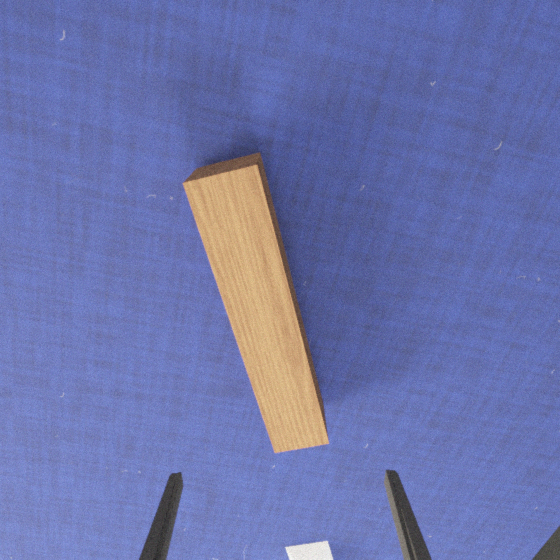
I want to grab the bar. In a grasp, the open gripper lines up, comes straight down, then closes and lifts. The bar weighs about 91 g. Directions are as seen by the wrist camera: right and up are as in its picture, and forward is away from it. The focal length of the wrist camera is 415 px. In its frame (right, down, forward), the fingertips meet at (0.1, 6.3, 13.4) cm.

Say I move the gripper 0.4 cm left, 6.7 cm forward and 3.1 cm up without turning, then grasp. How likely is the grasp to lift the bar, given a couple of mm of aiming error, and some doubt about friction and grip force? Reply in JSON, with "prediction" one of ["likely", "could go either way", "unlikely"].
{"prediction": "could go either way"}
